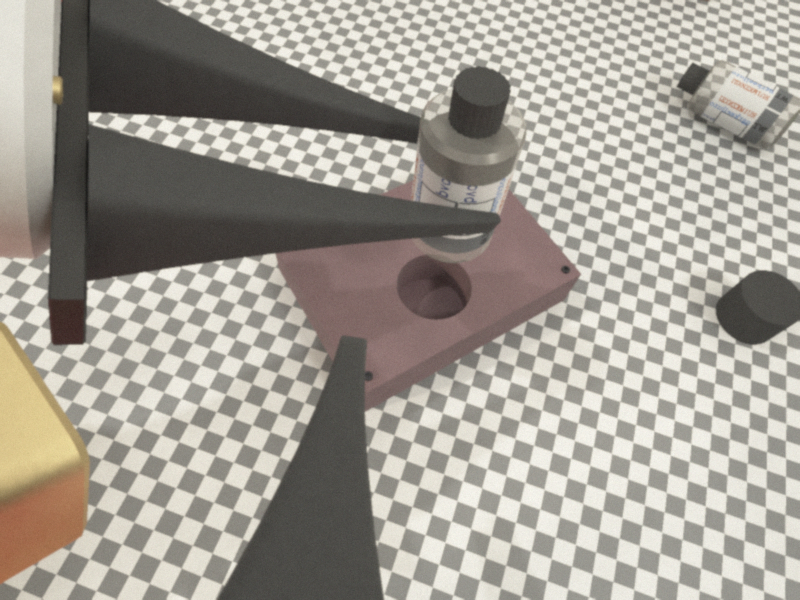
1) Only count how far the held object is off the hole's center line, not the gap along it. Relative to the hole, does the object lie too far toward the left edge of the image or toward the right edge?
It lies too far toward the right edge.
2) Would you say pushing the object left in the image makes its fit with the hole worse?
No
